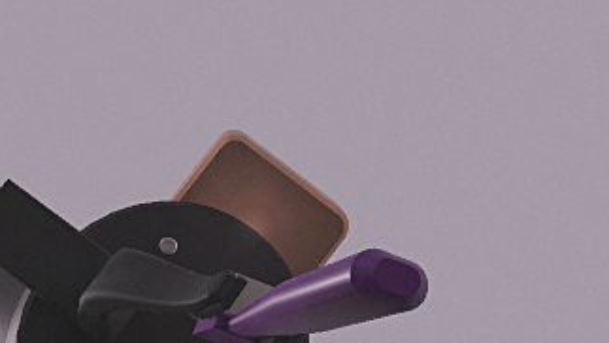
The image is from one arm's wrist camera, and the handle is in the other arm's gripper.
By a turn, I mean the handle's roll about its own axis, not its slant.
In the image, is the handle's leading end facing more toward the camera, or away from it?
Toward
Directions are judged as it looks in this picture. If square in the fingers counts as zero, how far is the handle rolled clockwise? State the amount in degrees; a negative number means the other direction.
-16
